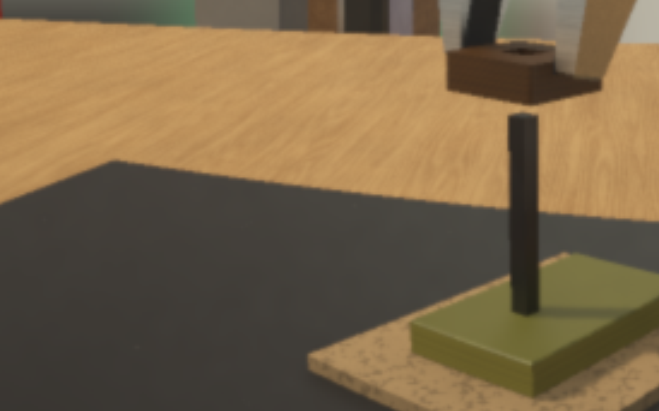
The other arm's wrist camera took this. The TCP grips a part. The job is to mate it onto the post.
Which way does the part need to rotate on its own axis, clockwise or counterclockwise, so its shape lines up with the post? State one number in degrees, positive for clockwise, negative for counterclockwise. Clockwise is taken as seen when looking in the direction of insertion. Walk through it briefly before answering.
Across its lower end, its midline runs from [482, 83] to [569, 98]
Matched to the post, that would run from [482, 83] to [569, 98]
So it's rolled about 0°
So: 0

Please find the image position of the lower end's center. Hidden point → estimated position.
[524, 90]

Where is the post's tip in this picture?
[523, 114]

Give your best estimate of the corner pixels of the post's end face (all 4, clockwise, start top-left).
[508, 114], [522, 111], [538, 114], [524, 118]

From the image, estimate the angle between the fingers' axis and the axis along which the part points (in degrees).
12

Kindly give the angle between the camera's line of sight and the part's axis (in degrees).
79

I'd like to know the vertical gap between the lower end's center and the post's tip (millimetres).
7.5

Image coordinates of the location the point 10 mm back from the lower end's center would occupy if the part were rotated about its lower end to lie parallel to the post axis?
[524, 56]

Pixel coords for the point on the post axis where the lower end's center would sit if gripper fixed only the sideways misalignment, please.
[523, 89]

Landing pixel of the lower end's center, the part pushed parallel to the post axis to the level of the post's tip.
[524, 116]
